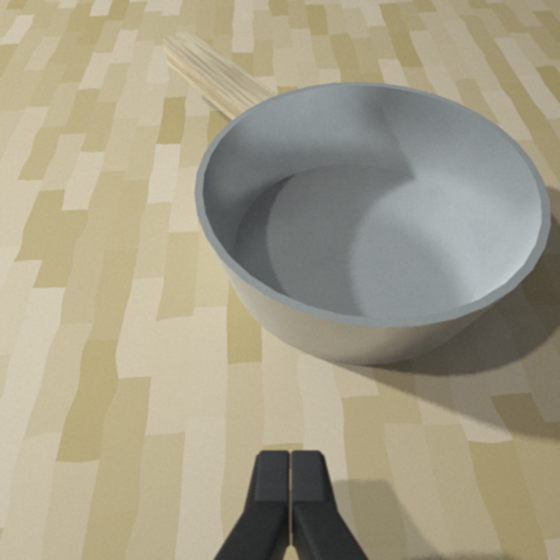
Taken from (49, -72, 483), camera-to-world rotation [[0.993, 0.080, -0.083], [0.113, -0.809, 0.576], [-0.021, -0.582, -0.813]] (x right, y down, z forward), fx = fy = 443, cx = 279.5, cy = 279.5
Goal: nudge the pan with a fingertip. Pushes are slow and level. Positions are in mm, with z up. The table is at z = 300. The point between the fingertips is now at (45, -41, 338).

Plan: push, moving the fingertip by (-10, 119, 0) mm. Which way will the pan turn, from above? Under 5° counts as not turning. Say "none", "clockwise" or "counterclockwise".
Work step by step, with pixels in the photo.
The push goes from (290, 472) to (295, 198).
In the photo, it goes mostly up.
The center of mass is at (349, 219). Projected to the push's height, it's at (353, 189).
The push's line passes left of the center of mass.
Pushing up, left of the center of mass, turns it clockwise.
Answer: clockwise
